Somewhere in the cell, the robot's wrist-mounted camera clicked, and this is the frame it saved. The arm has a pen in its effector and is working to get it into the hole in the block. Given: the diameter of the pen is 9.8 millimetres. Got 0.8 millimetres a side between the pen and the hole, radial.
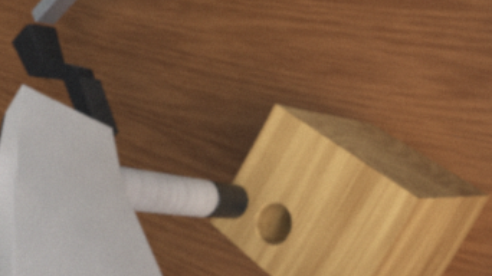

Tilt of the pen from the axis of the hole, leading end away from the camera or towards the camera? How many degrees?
away, 1°

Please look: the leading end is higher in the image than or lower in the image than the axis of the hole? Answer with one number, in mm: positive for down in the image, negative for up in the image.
-6

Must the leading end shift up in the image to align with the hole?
no

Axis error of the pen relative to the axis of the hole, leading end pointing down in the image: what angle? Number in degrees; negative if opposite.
2

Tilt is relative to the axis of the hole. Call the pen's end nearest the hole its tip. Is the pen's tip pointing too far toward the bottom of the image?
Yes

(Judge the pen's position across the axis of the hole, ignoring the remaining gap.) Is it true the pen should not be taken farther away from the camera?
Yes
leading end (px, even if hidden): (235, 201)
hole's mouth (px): (272, 223)
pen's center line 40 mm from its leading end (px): (134, 189)
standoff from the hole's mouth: 6 mm
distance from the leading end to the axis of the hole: 10 mm
